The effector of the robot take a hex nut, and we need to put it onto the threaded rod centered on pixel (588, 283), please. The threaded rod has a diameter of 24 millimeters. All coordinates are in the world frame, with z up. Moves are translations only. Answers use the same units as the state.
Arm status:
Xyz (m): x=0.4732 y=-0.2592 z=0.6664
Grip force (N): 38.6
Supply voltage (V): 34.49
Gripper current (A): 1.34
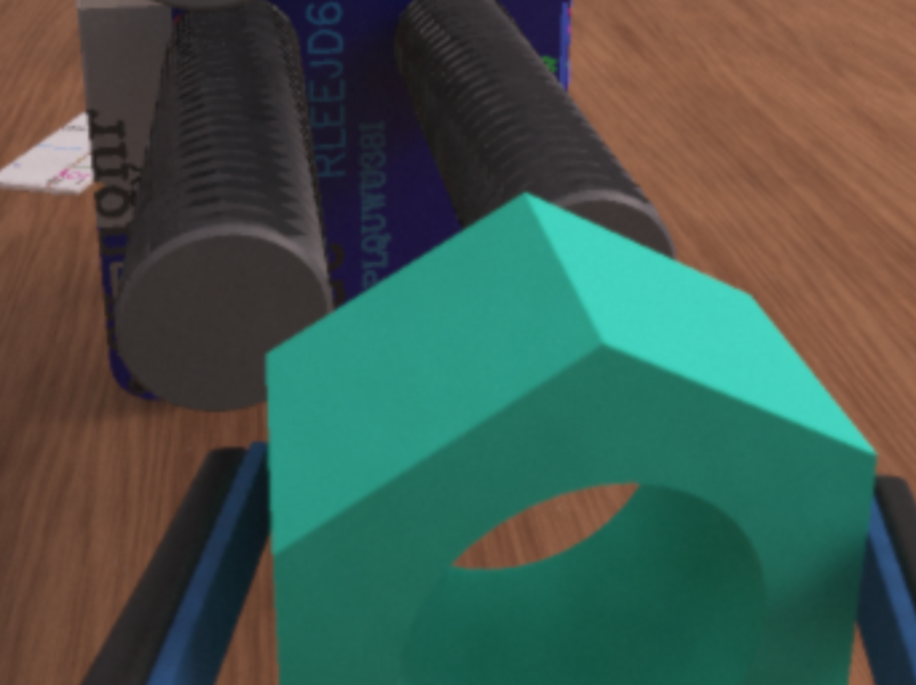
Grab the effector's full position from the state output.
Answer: x=0.4732 y=-0.2592 z=0.6664
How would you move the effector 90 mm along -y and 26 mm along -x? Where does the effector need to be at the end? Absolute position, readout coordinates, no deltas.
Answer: x=0.4472 y=-0.3492 z=0.6664
